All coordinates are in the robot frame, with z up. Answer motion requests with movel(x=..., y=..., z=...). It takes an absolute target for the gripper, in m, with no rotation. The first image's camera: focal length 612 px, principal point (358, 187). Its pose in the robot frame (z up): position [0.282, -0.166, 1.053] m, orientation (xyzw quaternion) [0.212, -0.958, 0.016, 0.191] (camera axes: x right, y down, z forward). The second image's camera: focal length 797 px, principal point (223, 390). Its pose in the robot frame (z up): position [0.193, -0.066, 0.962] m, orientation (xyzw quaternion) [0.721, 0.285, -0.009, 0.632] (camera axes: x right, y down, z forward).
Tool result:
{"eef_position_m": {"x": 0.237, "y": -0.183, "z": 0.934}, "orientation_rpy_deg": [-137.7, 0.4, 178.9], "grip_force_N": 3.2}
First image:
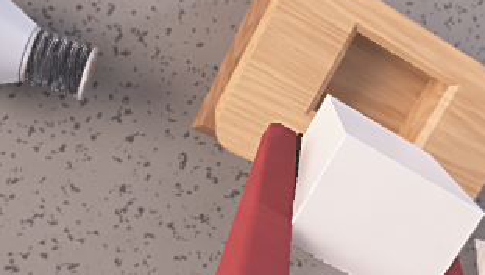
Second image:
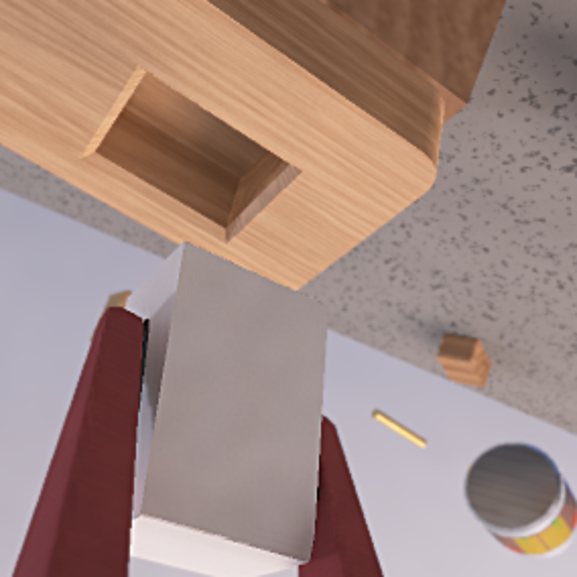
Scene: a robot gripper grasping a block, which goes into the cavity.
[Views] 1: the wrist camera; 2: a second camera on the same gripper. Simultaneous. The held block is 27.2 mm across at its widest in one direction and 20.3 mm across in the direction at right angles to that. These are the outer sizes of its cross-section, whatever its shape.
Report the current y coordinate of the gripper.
-0.183
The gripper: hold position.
movel(x=0.237, y=-0.183, z=0.934)
